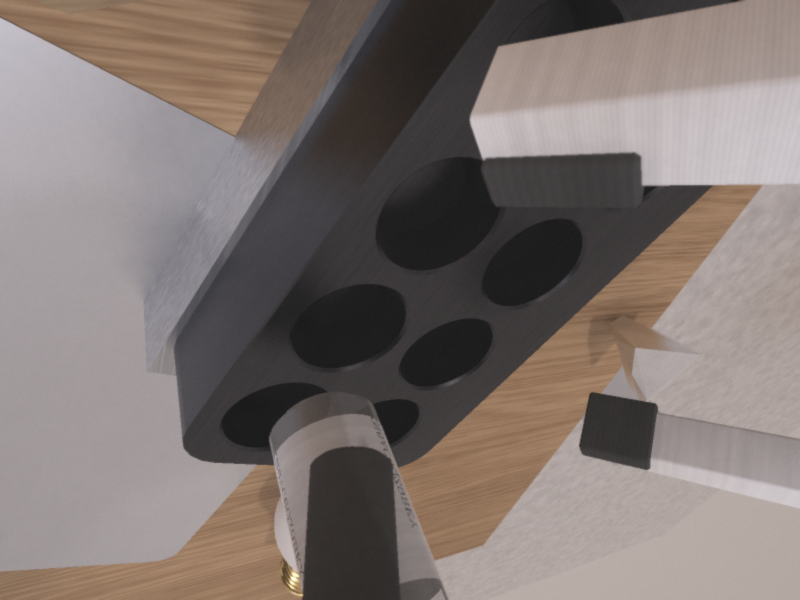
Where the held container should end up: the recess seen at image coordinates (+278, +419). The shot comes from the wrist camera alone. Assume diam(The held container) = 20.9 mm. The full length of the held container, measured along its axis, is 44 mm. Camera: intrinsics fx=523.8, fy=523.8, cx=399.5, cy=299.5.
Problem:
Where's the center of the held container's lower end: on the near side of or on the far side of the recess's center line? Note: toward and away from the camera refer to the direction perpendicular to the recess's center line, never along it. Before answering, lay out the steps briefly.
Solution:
Leading end at (321, 418), recess at (278, 419)
Gap along the axis ≈ 14.2 mm
Pushed straight in, it lands at (304, 364)
Its miss has a component of 45.0 px to the near side
Scale that way ≈ 2.6 px/mm
Offset = 45.0 / 2.6 = 17.3 mm
Answer: Near side

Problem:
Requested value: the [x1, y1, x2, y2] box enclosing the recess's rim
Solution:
[222, 384, 330, 450]

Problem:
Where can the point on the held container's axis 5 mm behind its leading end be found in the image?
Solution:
(327, 440)

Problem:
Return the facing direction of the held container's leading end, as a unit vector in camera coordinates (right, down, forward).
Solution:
[-0.35, -0.68, 0.65]
